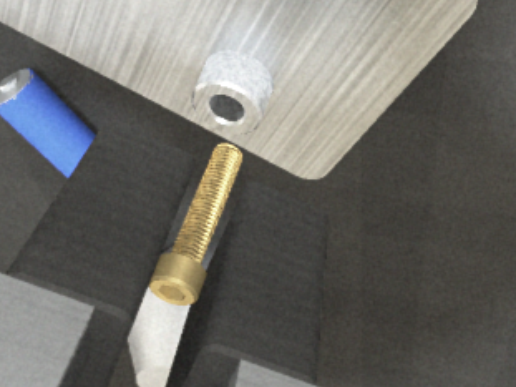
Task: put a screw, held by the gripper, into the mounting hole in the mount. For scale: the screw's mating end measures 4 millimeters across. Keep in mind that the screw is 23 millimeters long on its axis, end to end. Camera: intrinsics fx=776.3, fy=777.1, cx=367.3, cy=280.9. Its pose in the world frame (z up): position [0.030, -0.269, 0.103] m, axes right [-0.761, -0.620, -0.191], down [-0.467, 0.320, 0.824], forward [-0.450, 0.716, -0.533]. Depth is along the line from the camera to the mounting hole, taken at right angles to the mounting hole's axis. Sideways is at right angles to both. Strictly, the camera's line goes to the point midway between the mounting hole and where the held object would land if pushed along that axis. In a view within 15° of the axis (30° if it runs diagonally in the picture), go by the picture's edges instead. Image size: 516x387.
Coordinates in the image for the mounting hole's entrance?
(225, 110)

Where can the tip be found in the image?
(229, 153)

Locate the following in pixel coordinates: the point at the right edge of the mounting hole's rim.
(242, 117)

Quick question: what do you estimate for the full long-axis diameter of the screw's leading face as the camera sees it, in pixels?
30 px

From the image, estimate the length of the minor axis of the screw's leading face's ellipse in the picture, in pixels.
18 px

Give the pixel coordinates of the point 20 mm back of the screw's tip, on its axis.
(180, 272)

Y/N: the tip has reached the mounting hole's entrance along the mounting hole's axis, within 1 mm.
No

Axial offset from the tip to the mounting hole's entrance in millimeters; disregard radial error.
7 mm

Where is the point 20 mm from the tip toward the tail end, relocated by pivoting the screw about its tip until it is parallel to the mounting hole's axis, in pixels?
(182, 273)

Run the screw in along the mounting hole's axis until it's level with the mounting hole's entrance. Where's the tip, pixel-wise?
(242, 117)

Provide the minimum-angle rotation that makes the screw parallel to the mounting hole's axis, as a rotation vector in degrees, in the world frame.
[0, -1, 0]

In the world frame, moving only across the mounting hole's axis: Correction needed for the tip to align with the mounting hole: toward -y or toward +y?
+y

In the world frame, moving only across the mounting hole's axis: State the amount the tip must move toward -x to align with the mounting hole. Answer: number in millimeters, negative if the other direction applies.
-2

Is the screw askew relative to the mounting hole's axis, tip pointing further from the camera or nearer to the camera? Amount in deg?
0°

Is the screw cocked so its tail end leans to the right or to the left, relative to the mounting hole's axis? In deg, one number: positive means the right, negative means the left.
-1
